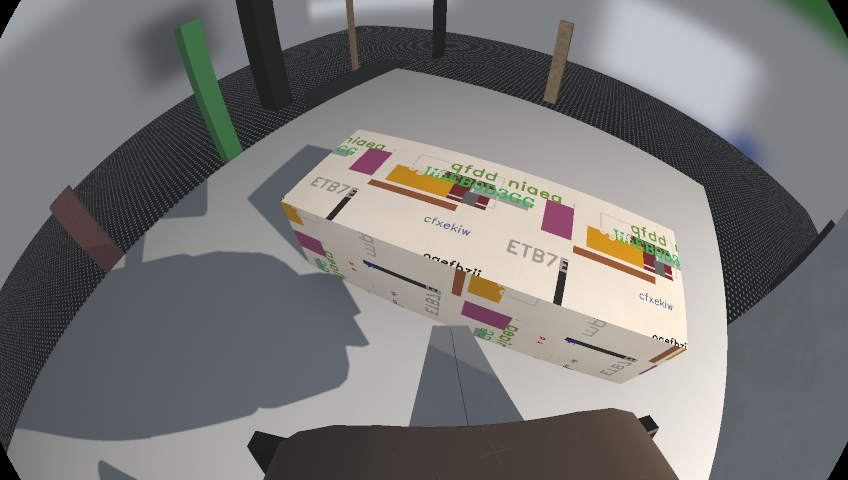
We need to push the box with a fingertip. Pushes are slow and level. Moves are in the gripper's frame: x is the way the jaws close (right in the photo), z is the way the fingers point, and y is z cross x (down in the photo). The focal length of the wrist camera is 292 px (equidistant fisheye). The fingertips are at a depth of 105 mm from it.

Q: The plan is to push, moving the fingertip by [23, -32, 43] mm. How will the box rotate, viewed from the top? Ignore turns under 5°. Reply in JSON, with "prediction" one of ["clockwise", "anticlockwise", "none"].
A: {"prediction": "none"}

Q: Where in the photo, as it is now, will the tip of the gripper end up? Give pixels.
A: [490, 235]

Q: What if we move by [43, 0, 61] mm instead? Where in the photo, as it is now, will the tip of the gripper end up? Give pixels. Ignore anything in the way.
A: [513, 281]

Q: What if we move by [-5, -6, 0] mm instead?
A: [435, 332]

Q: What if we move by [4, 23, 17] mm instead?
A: [451, 362]

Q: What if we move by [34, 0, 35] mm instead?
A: [510, 301]

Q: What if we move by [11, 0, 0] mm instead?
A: [477, 343]

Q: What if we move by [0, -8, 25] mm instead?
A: [445, 296]

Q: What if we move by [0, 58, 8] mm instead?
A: [441, 423]
